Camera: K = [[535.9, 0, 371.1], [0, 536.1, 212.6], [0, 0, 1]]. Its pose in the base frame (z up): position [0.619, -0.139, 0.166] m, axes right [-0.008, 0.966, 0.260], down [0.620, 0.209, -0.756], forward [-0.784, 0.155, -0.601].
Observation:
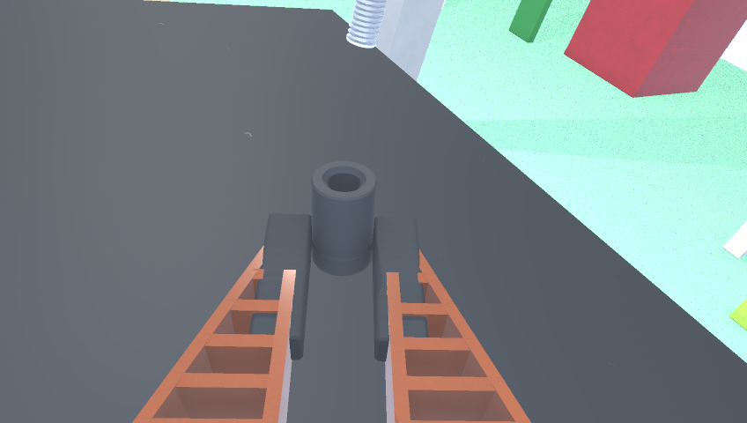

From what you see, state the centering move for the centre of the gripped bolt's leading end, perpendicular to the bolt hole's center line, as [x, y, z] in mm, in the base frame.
[3.5, -2.2, -0.5]

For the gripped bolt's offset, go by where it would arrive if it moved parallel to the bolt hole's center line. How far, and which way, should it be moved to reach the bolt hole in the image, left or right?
2.3 mm left

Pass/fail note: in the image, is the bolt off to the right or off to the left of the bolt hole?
Off to the right

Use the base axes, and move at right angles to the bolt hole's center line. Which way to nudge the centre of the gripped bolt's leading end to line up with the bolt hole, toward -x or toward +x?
+x

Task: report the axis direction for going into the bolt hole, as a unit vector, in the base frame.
[-0.02, 0.20, -0.98]

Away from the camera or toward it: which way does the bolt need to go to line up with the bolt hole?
toward

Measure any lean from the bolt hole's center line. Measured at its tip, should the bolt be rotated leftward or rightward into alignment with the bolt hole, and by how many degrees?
Rightward, 11.4°

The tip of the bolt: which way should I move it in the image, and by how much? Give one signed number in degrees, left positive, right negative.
-11.4°
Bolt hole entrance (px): (344, 178)
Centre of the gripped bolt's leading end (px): (360, 42)
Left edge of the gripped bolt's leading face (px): (345, 38)
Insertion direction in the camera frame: [-0.06, 0.77, 0.63]
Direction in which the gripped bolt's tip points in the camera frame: [-0.25, 0.80, 0.55]
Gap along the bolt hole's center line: 29.5 mm
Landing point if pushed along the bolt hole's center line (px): (355, 169)
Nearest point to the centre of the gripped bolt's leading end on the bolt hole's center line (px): (348, 49)
